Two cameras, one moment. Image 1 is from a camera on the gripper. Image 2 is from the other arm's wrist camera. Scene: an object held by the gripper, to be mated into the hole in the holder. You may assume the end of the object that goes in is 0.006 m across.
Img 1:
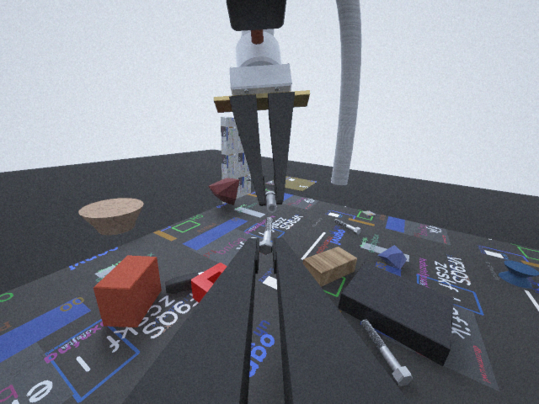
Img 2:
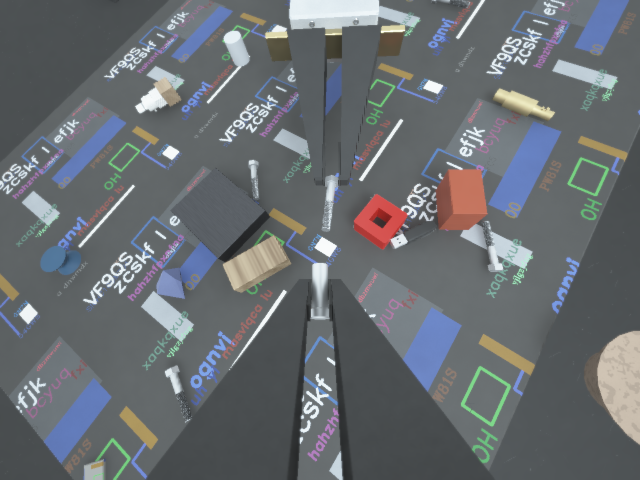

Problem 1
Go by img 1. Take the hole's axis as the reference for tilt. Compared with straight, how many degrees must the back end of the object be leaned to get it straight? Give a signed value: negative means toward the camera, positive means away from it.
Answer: -3°
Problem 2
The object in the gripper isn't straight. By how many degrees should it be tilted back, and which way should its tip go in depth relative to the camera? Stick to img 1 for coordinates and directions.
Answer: 3°, tip away from the camera
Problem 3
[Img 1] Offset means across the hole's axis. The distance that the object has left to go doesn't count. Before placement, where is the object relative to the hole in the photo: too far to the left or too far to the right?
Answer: It's too far to the left.
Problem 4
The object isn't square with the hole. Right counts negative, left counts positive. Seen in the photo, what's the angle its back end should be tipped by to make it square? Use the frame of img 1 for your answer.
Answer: -7°
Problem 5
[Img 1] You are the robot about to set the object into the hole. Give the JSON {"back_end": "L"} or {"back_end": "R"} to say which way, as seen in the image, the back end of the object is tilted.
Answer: {"back_end": "L"}
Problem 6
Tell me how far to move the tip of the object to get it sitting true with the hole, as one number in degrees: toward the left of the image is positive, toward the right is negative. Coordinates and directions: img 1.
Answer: 7°
